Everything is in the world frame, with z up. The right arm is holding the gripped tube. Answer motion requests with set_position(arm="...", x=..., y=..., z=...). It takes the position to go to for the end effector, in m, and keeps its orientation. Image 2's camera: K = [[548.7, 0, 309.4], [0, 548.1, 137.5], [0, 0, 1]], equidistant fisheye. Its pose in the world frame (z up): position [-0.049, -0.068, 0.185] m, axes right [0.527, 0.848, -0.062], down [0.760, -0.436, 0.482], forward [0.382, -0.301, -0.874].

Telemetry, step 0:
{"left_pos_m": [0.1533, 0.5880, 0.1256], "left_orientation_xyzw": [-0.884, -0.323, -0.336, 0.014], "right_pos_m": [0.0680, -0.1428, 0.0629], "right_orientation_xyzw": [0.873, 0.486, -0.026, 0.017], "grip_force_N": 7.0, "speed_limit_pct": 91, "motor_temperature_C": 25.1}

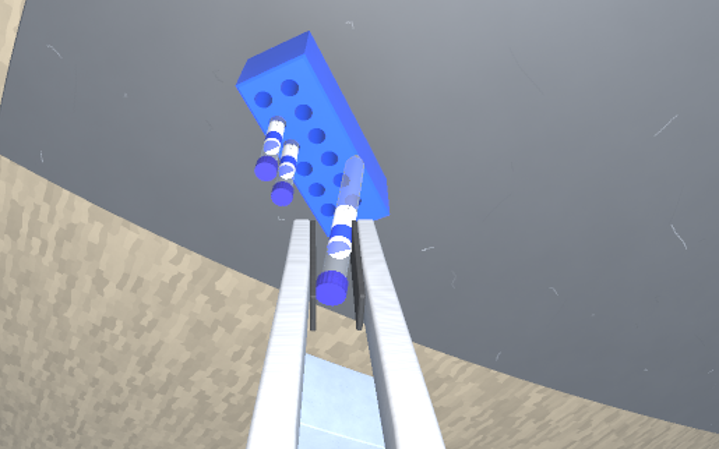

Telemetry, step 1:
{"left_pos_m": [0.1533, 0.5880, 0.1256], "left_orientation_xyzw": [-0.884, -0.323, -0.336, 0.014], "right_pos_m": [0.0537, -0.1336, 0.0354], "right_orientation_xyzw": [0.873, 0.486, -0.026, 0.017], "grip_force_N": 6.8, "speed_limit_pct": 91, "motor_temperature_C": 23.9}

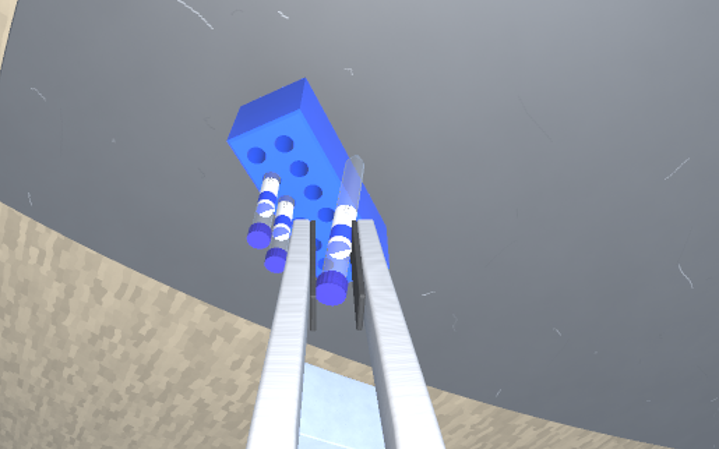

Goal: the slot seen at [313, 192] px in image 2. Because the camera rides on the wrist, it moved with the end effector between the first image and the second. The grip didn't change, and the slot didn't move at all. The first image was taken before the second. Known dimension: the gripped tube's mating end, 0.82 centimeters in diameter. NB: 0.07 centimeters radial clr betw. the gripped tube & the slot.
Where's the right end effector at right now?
[0.0537, -0.1336, 0.0354]
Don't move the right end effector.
set_position(arm="right", x=0.0537, y=-0.1336, z=0.0354)
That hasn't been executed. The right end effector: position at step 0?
[0.0680, -0.1428, 0.0629]
